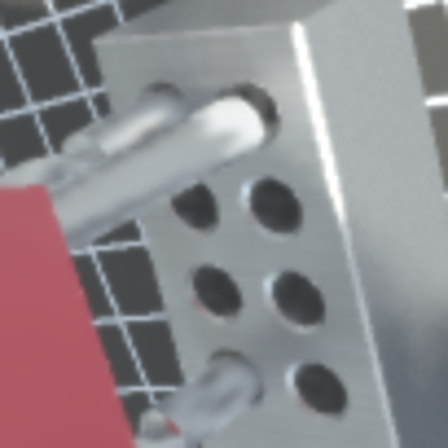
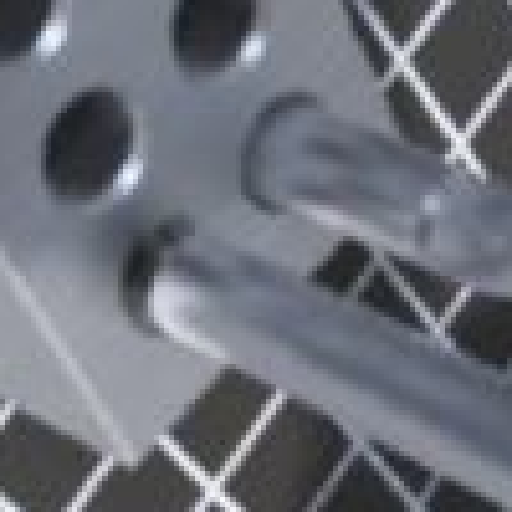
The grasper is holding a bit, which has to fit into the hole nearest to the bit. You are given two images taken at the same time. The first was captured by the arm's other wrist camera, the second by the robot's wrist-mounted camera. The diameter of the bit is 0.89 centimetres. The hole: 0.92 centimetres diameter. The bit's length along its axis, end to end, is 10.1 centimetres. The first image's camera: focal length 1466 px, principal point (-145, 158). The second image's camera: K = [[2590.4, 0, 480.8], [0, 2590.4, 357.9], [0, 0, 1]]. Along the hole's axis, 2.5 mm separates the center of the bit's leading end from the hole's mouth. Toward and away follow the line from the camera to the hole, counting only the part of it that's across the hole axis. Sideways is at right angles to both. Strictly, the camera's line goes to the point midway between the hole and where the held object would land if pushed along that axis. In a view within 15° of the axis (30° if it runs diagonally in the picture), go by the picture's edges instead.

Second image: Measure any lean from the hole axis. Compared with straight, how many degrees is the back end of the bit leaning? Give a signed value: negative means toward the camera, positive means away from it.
+2°
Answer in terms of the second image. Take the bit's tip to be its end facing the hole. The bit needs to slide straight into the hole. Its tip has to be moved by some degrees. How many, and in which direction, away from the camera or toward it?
2 degrees, away from the camera.
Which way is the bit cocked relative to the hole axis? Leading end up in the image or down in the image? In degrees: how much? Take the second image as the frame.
Up, 1°
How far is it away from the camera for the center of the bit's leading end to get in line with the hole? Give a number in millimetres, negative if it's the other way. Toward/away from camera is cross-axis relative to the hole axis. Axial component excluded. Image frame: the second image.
0.9
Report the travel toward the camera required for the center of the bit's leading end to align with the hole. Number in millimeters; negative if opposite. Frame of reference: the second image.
-0.9
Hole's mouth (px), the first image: (247, 113)
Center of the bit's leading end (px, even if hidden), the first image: (240, 124)
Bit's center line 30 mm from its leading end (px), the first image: (106, 195)
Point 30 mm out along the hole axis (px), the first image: (117, 191)
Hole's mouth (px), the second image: (170, 276)
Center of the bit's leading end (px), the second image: (184, 279)
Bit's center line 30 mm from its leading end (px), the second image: (456, 415)
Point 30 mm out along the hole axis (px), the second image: (432, 399)
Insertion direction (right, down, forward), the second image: [-0.74, -0.33, 0.59]
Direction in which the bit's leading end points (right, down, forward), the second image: [-0.75, -0.36, 0.56]
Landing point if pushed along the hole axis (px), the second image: (164, 270)
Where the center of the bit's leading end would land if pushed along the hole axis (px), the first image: (250, 118)
